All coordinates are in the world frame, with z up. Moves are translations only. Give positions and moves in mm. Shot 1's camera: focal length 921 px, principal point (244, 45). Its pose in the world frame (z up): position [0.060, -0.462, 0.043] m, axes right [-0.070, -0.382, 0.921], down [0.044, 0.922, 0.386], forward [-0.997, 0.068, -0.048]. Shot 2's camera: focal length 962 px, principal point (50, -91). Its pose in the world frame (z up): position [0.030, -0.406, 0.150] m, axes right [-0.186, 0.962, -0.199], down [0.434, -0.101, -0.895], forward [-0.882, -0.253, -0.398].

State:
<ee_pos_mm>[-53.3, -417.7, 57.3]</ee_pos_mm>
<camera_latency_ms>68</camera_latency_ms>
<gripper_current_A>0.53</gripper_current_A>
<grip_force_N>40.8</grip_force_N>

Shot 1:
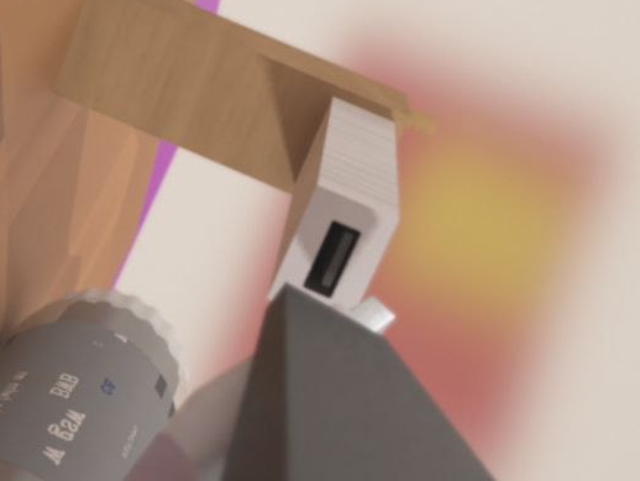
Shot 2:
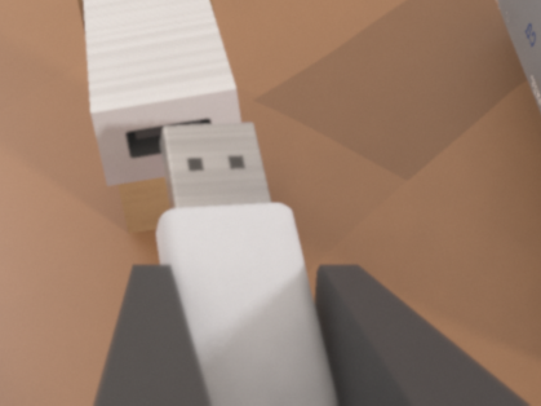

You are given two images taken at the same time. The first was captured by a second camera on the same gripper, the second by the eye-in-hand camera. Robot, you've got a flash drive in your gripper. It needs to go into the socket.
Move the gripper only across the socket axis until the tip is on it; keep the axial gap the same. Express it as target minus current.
[0.9, -4.8, -7.1]
